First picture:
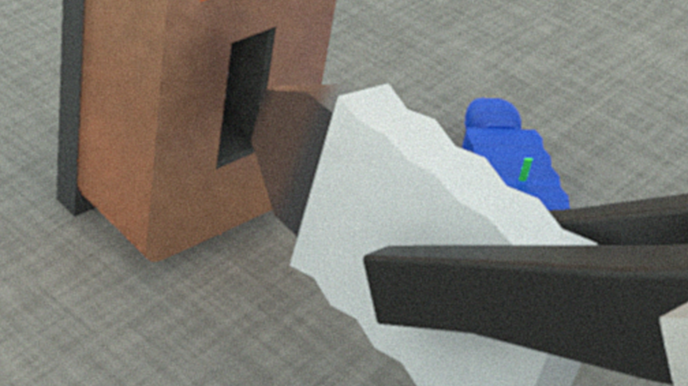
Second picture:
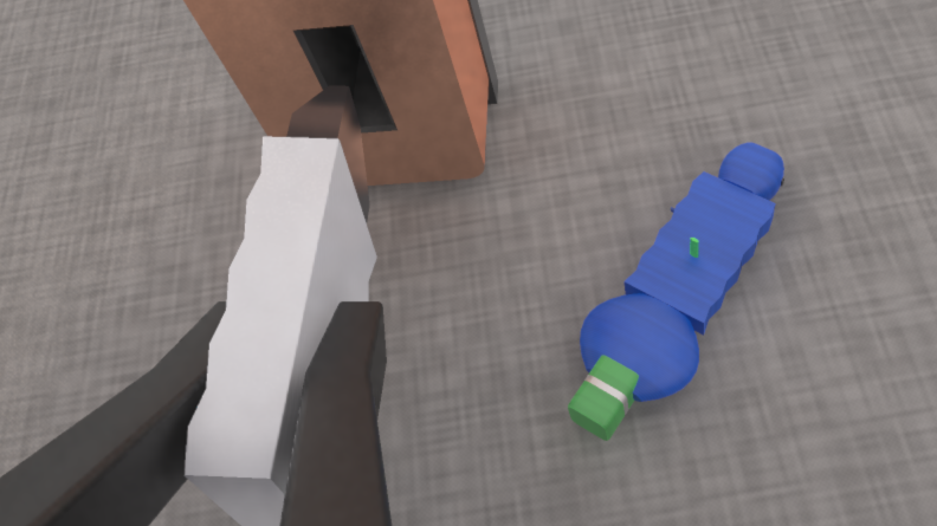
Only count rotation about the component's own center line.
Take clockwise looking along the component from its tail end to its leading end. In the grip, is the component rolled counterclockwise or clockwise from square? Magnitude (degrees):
0°
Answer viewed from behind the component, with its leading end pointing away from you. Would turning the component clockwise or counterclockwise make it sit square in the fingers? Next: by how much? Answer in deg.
0°
